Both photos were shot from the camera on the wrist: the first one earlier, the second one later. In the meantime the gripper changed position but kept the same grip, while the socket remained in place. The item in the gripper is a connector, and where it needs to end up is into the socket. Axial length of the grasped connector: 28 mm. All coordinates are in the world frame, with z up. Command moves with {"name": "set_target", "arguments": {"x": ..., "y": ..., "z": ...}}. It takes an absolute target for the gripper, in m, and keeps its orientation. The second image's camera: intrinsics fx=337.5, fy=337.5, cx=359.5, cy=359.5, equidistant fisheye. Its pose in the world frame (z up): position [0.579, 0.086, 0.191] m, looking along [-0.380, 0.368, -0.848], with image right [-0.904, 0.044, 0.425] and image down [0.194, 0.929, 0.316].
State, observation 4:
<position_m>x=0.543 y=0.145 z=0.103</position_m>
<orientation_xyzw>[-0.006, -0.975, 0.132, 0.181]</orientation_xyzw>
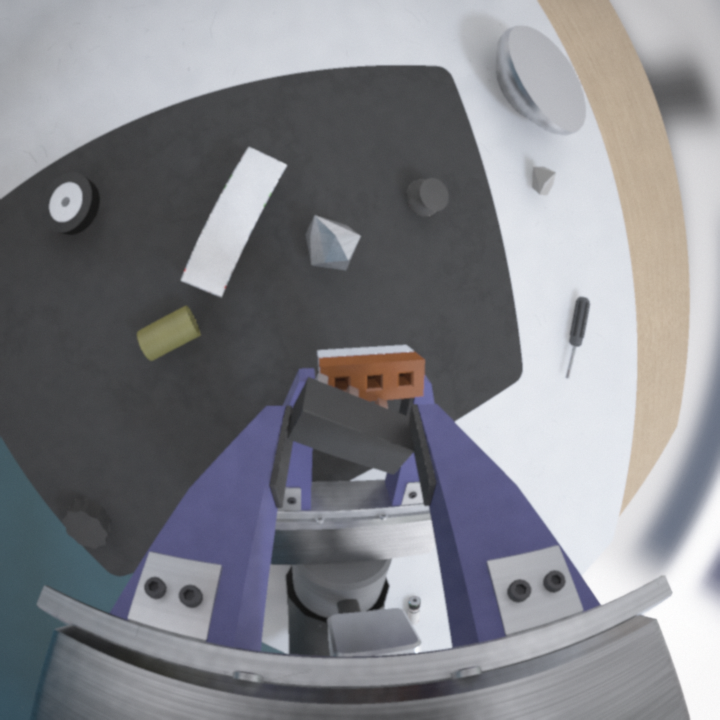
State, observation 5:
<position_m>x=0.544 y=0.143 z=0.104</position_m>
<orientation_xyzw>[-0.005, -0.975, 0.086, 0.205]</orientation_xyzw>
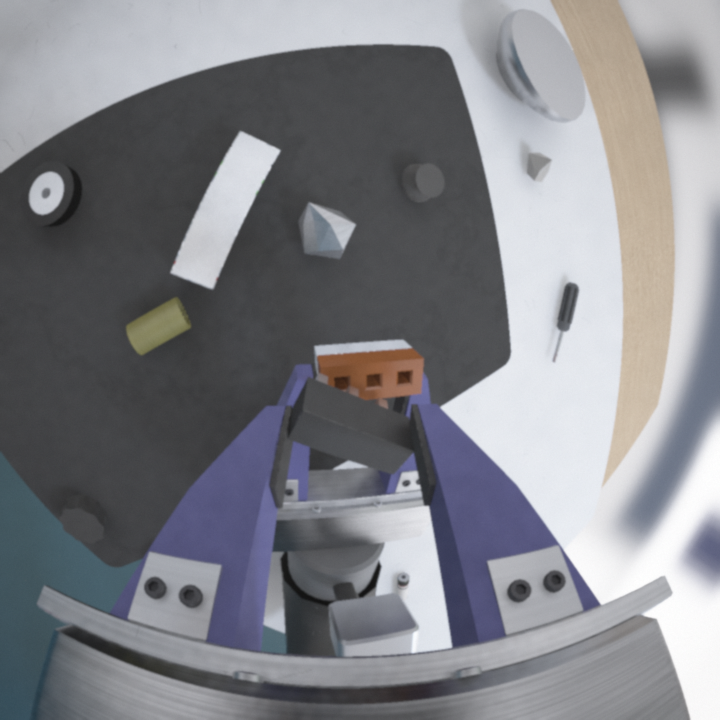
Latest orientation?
[-0.005, -0.975, 0.086, 0.205]
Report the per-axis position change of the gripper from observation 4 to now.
x=0.001 y=-0.002 z=0.001
